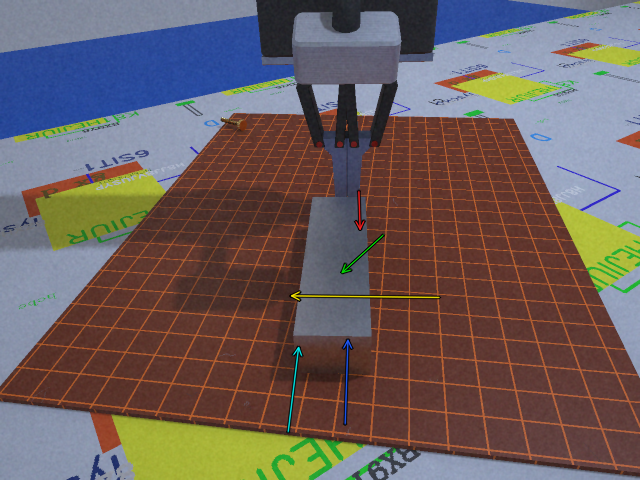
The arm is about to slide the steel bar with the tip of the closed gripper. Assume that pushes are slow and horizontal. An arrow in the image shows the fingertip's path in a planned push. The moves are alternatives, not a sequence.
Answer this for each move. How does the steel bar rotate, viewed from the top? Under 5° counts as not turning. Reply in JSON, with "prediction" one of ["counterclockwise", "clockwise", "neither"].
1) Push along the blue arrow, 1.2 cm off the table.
{"prediction": "neither"}
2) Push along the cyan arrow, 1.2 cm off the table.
{"prediction": "neither"}
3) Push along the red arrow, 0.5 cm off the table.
{"prediction": "neither"}
